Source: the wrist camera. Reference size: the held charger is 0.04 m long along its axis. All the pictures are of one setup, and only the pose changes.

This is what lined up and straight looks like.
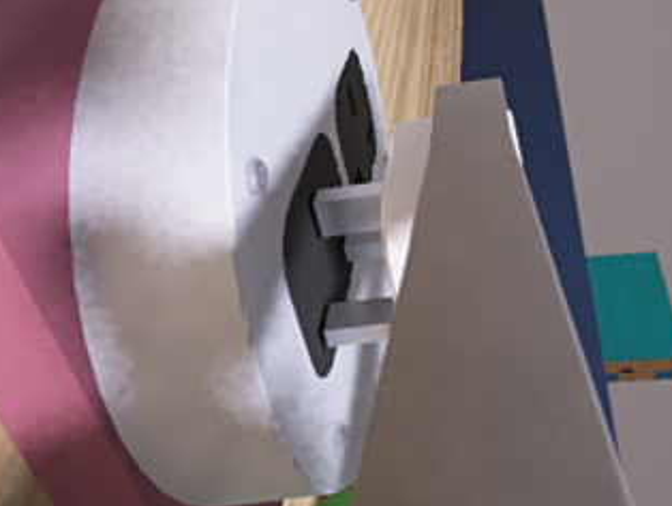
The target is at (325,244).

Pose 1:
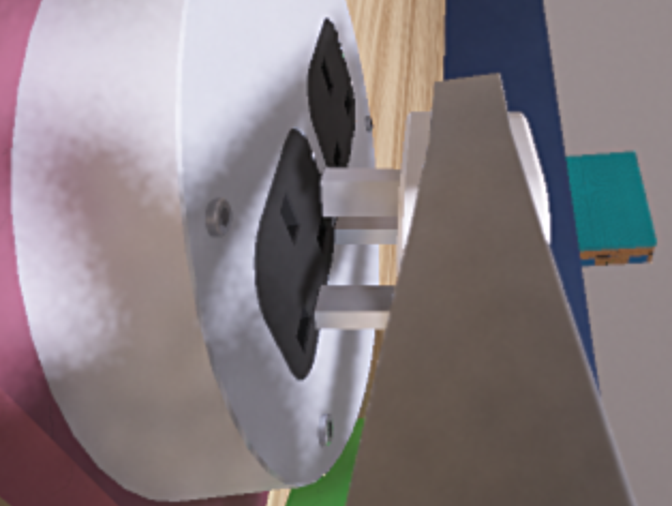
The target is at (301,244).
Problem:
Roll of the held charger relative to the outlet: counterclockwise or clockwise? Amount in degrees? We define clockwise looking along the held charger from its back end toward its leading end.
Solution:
9.5° clockwise
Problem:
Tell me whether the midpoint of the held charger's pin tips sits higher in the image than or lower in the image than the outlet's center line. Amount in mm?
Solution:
3.2 mm higher
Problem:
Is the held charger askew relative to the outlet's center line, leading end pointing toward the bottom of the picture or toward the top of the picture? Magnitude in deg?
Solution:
7.2° up
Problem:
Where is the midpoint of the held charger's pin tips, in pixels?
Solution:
(323,224)
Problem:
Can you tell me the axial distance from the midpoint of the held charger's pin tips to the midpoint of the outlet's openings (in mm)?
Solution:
4.9

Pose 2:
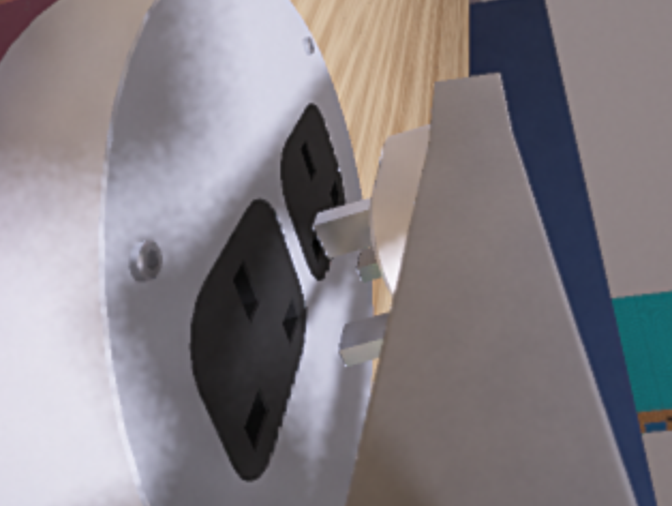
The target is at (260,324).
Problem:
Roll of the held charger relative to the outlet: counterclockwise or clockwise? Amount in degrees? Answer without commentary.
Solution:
0.7° counterclockwise
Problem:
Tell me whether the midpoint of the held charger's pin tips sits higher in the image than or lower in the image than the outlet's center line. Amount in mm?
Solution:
7.8 mm higher
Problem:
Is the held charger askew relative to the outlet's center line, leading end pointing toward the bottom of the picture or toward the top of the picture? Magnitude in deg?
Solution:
4.9° down
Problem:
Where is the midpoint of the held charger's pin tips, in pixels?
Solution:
(335,266)
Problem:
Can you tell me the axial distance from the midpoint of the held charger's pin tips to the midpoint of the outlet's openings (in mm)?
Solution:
11.5

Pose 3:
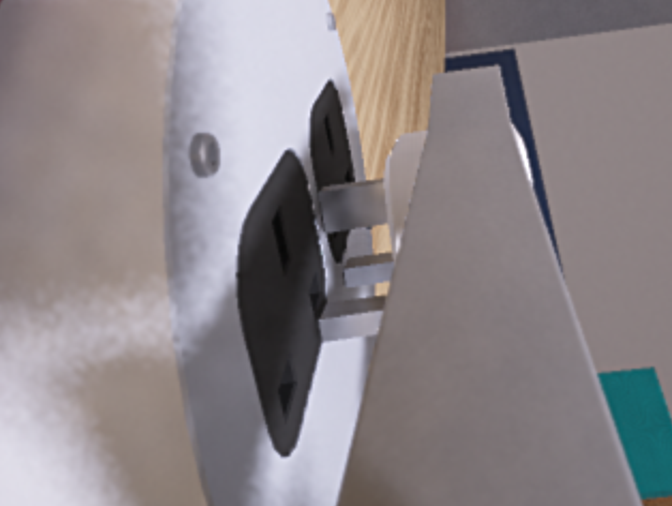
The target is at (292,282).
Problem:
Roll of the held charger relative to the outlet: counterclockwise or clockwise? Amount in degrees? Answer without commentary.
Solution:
11.2° clockwise
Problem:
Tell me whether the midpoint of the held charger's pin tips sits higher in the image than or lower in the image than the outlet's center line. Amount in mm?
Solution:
4.8 mm higher
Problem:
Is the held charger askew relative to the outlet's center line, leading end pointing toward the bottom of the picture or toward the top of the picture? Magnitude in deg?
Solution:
0.7° up
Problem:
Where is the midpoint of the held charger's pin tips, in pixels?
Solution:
(327,247)
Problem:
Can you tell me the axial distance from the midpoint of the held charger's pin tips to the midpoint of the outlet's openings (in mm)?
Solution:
1.1

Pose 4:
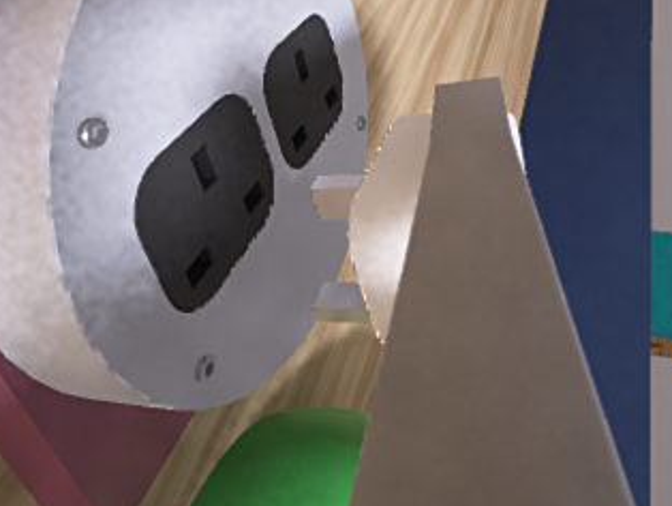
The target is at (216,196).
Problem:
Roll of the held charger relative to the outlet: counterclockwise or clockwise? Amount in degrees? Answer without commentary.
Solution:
0.2° counterclockwise
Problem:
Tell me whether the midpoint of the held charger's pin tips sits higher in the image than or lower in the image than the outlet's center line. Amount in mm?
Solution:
5.2 mm lower
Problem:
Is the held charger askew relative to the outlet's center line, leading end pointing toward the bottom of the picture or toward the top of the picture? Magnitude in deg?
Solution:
2.4° down
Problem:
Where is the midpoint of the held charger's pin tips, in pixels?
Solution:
(327,225)
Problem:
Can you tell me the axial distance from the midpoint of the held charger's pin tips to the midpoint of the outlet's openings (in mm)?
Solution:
25.1

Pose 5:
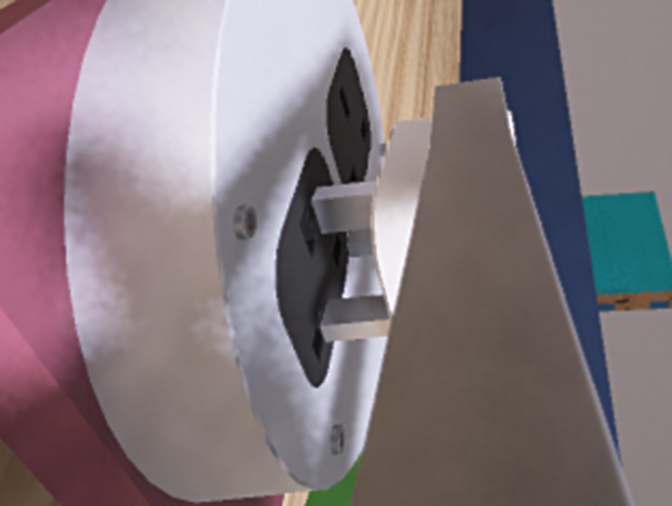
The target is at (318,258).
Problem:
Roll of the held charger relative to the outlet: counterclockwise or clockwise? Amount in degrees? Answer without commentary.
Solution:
5.6° clockwise
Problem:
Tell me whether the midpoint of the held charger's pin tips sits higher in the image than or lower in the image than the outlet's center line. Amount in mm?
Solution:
3.2 mm higher
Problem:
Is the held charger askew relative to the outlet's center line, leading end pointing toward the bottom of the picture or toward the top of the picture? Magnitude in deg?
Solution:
0.9° up
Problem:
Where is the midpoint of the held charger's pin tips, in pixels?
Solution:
(326,241)
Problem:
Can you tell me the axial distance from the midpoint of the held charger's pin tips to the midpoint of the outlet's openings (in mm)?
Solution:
3.1

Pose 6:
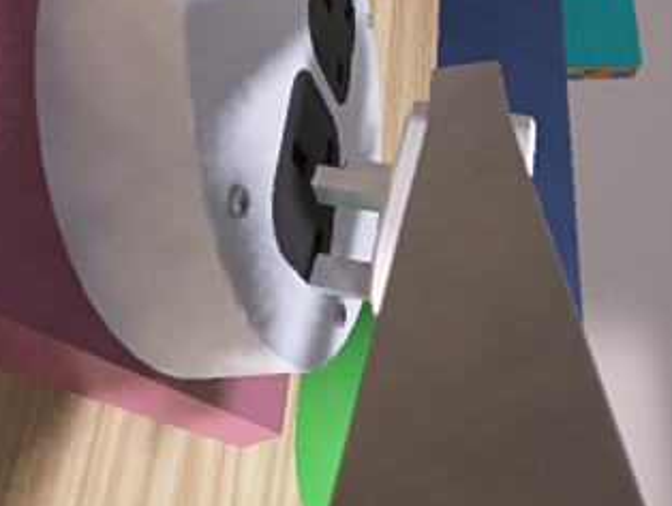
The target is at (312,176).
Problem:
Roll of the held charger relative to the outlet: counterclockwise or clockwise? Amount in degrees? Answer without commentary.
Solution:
0.8° counterclockwise
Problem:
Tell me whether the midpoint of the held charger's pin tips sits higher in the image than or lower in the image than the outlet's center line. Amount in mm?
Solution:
5.1 mm lower
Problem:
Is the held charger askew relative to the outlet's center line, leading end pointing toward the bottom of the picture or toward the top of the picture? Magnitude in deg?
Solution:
13.5° up
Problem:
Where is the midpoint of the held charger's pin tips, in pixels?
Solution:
(321,200)
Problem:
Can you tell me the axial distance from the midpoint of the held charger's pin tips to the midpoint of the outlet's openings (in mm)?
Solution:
4.3

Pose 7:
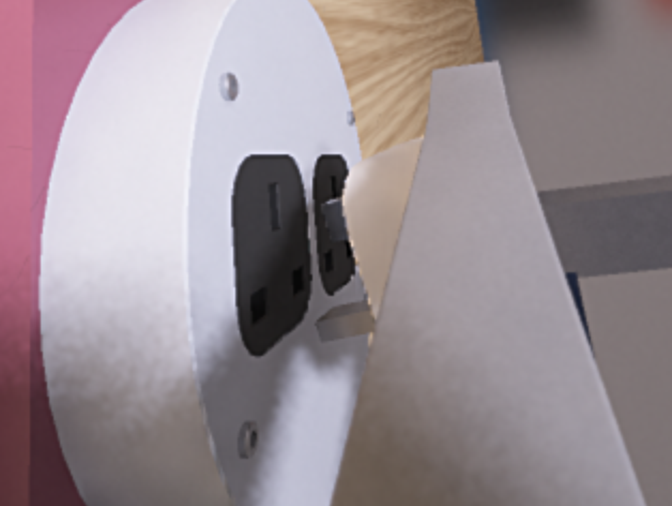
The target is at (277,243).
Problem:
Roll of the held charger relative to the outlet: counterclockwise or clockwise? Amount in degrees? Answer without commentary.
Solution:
8.1° counterclockwise
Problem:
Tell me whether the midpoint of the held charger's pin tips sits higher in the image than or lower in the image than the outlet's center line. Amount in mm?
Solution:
4.0 mm lower
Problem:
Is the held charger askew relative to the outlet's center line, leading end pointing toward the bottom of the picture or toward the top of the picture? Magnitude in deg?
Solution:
5.7° down
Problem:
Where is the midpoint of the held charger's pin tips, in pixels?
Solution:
(339,256)
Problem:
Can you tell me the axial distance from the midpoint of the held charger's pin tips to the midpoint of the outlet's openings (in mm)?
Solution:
11.2
